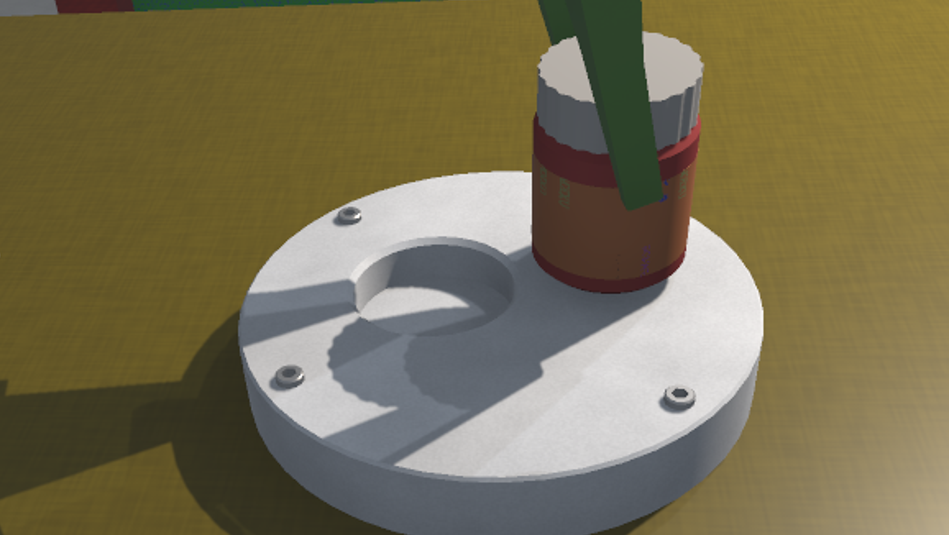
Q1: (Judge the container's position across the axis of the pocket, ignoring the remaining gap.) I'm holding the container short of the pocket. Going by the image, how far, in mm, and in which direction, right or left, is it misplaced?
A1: 43.6 mm, right

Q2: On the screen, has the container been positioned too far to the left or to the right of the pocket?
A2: It has been positioned too far to the right.

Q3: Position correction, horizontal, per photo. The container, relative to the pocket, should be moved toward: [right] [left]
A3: Left

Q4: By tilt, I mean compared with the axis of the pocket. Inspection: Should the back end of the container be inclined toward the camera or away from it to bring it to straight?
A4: The back end should be inclined 2° away from the camera.

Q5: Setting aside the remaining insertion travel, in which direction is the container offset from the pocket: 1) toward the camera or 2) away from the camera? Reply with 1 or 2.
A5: 2
